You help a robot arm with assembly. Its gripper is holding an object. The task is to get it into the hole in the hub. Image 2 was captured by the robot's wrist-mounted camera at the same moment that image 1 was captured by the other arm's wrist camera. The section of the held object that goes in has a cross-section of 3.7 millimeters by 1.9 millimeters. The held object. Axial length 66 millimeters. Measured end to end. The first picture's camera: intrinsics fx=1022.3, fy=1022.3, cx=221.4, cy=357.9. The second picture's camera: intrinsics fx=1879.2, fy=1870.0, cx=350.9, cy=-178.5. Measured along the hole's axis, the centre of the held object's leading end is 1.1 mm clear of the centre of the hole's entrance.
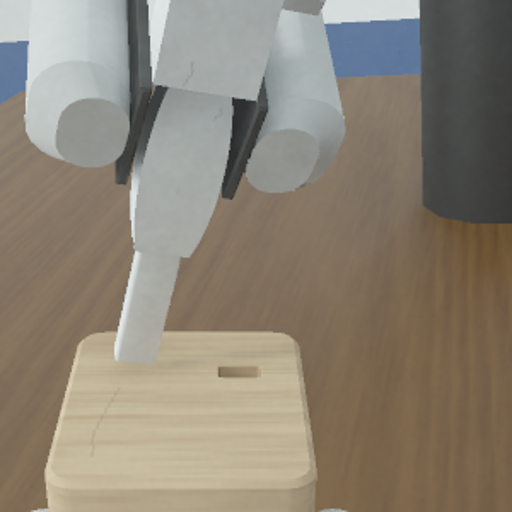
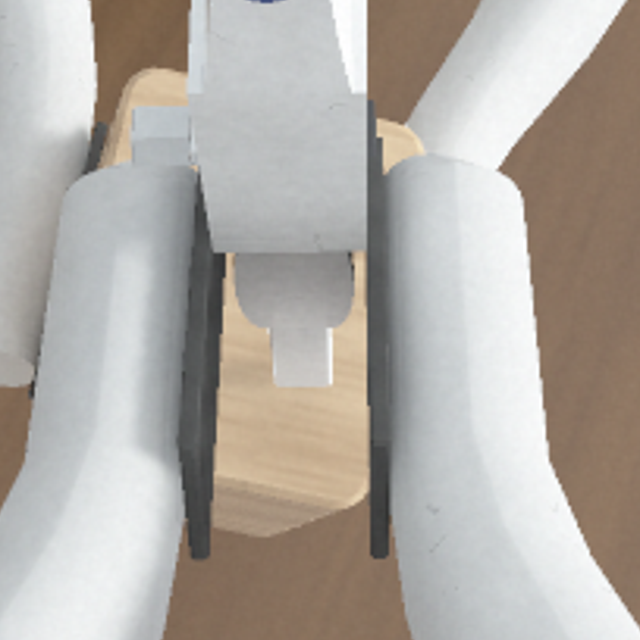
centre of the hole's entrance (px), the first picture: (239,371)
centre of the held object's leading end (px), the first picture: (134,356)
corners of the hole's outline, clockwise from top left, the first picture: (218,365), (260,365), (261,377), (218,377)
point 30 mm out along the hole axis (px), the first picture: (242,33)
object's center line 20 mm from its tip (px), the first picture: (179,163)
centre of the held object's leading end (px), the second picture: (303,372)
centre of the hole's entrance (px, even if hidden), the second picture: (158,331)
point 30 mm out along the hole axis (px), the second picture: (223,237)
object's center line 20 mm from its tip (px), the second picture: (294,253)
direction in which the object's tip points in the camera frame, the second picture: [0.00, 0.57, 0.82]
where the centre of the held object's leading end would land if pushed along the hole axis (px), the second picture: (300,374)
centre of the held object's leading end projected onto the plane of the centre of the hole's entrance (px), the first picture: (134,367)
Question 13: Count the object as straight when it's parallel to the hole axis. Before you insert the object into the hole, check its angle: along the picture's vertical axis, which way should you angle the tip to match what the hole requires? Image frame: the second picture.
Up
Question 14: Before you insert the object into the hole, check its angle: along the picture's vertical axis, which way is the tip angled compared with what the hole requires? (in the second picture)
Down
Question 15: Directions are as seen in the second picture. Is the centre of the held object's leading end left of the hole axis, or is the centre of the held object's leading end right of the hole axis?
right
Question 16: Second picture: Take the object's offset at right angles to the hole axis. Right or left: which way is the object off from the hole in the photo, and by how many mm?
Right, 9.4 mm
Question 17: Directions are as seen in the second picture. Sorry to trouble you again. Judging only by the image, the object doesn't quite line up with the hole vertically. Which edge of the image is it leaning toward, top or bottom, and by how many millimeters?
Bottom, 2.5 mm
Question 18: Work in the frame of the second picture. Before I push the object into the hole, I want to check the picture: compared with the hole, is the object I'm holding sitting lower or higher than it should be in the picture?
lower
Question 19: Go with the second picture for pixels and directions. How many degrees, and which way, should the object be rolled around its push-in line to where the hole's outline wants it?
9.7° clockwise.
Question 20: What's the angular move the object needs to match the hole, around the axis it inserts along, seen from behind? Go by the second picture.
9.7 degrees clockwise
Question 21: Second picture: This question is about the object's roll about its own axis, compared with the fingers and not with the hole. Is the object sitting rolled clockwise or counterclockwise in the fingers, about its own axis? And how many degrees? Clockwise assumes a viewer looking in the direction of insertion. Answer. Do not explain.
0.0°
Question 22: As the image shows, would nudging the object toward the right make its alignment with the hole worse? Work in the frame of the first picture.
No
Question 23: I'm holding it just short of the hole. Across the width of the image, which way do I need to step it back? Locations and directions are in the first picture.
To the right.
